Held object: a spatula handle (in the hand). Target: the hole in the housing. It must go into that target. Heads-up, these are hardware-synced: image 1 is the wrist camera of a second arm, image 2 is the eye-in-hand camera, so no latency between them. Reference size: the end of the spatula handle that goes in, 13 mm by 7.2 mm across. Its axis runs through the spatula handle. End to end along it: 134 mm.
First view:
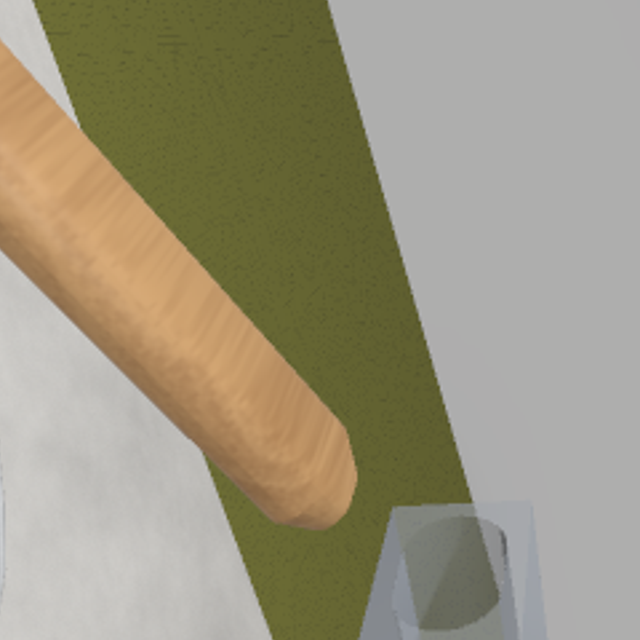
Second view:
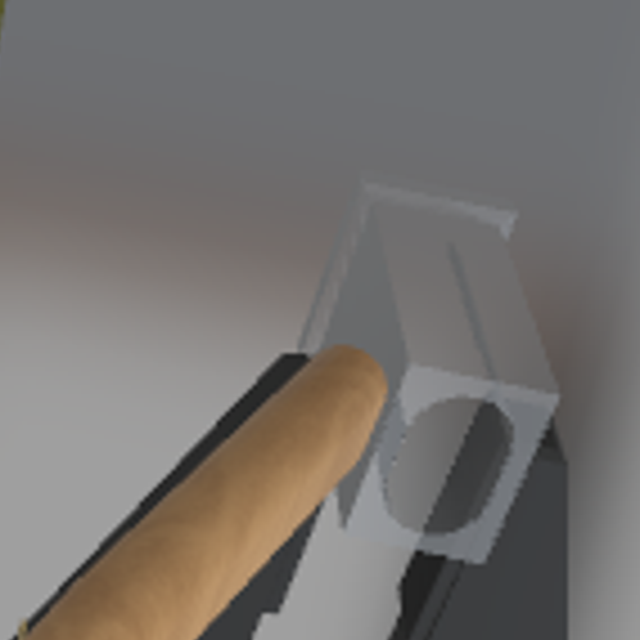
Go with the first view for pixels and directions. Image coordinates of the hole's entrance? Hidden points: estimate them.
(451, 569)
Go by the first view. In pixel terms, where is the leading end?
(335, 500)
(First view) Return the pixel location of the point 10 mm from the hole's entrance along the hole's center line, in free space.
(435, 479)
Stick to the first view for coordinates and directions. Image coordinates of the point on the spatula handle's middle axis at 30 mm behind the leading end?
(103, 253)
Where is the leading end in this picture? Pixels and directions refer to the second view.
(353, 391)
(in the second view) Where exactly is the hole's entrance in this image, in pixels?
(447, 467)
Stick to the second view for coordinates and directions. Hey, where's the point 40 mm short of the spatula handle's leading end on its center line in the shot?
(146, 602)
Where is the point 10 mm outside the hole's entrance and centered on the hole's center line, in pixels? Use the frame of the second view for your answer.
(462, 527)
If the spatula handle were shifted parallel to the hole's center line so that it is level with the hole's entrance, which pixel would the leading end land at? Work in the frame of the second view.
(350, 375)
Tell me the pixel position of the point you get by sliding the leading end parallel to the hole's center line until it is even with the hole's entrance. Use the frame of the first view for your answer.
(341, 524)
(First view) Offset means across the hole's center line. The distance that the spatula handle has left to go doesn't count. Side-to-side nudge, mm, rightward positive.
9.0 mm
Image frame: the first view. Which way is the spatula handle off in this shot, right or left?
It's off to the left.
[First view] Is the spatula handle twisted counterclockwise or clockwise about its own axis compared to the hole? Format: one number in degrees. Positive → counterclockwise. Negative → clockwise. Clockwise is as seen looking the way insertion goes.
-1
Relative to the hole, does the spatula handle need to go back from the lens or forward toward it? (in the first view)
Forward toward the lens, 10.2 mm.
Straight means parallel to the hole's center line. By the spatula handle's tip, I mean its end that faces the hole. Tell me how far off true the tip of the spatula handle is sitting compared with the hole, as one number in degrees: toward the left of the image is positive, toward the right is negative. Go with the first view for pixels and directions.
-26°
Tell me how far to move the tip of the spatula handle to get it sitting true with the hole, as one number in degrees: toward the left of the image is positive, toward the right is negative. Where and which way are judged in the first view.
26°
